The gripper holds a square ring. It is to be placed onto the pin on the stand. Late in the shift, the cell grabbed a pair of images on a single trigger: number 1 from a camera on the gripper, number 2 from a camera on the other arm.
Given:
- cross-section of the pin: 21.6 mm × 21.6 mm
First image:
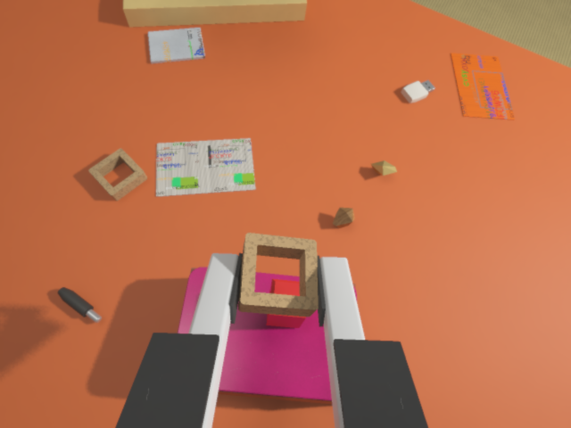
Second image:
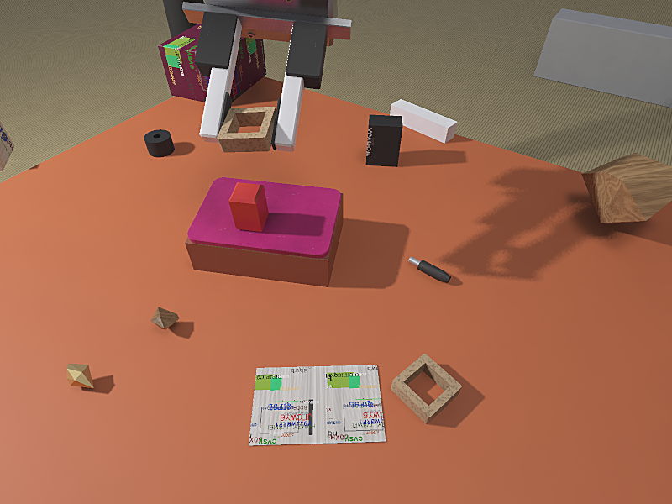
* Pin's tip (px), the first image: (288,297)
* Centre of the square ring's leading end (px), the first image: (276,279)
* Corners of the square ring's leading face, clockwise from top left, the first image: (243,243), (310,250), (311,317), (237,311)
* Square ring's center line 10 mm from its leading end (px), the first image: (280,271)
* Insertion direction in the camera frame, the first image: [-0.07, 0.46, 0.88]
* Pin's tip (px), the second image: (245,191)
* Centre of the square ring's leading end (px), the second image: (251,136)
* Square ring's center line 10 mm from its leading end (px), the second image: (247,124)
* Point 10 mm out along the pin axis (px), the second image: (243,181)
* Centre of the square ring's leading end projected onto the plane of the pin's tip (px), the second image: (261,187)
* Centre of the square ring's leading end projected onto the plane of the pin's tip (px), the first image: (270,304)
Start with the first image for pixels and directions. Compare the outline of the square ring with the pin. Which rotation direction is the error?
Counterclockwise
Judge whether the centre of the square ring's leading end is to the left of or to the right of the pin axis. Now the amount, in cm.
Left, 0.90 cm
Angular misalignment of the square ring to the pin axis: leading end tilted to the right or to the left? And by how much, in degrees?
Left, 5°
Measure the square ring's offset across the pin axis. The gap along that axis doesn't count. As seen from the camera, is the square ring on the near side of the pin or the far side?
near
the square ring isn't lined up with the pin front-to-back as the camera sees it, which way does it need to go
back, away from the camera
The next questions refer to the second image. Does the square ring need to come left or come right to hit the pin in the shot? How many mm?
Left, 11.8 mm
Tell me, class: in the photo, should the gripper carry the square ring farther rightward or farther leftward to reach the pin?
It should carry it farther leftward.
